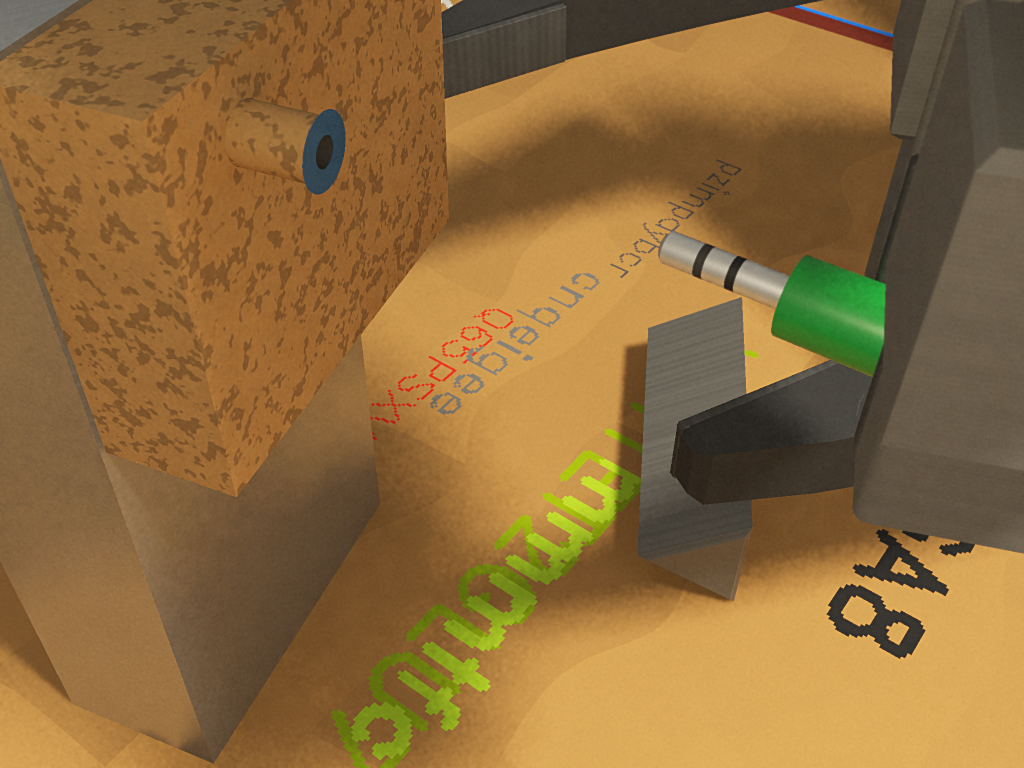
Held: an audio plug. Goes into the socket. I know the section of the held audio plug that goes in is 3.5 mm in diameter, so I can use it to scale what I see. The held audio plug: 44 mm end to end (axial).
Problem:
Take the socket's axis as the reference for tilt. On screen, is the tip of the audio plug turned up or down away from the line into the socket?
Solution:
up

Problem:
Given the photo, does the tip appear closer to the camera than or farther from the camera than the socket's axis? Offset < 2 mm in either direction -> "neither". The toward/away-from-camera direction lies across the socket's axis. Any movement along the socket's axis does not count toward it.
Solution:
neither

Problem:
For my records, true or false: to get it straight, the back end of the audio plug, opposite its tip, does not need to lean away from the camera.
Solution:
False
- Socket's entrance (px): (324, 152)
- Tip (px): (663, 245)
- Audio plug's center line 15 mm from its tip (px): (800, 299)
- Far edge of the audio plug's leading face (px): (667, 246)
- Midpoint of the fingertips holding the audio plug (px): (960, 405)
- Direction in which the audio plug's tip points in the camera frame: [-0.83, -0.40, 0.39]
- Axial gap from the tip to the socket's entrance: 39.7 mm
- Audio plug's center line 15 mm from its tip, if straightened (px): (810, 281)
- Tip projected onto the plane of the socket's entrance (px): (320, 161)
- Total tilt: 12 degrees
